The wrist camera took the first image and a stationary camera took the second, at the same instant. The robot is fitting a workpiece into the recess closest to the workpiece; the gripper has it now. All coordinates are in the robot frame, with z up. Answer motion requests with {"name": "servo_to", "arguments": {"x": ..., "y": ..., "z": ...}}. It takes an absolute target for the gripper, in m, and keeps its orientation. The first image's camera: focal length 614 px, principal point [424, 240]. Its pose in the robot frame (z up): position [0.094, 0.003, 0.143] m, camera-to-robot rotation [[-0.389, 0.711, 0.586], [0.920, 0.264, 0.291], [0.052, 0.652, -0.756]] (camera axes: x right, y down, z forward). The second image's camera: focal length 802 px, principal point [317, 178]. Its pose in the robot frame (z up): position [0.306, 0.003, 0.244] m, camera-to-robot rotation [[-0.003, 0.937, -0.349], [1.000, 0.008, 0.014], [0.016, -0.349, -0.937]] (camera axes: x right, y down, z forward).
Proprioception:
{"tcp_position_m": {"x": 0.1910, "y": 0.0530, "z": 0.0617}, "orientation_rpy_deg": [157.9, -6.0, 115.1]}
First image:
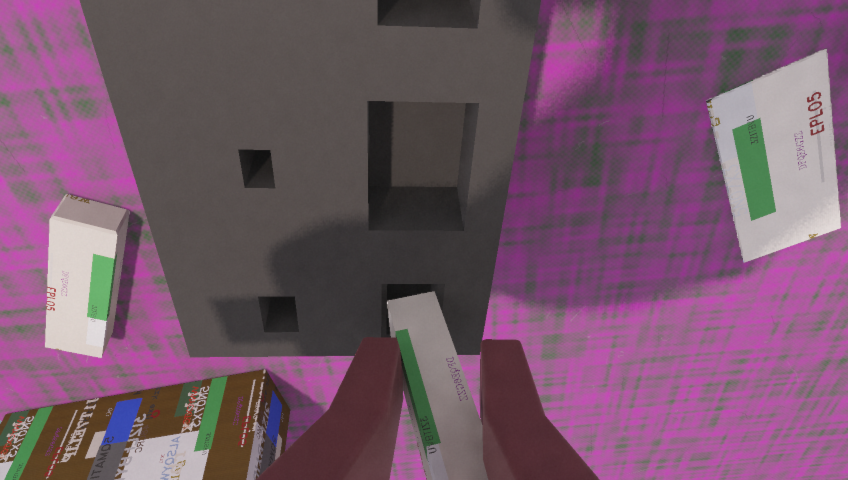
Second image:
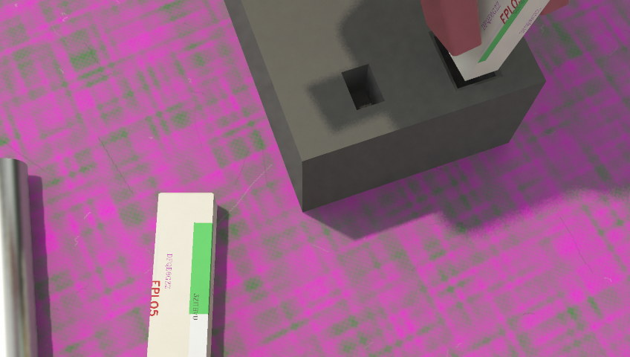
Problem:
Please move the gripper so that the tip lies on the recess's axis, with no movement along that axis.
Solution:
{"name": "servo_to", "arguments": {"x": 0.1909, "y": 0.0530, "z": 0.0617}}
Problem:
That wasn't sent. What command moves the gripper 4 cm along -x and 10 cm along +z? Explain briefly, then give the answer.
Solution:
Now at {"x": 0.1910, "y": 0.0530, "z": 0.0617}
Move by {"x": -0.0400, "y": 0.0000, "z": 0.1000}
x: 0.1910 - 0.0400 = 0.1510
y: 0.0530 + 0.0000 = 0.0530
z: 0.0617 + 0.1000 = 0.1617
Final answer: {"name": "servo_to", "arguments": {"x": 0.1510, "y": 0.0530, "z": 0.1617}}
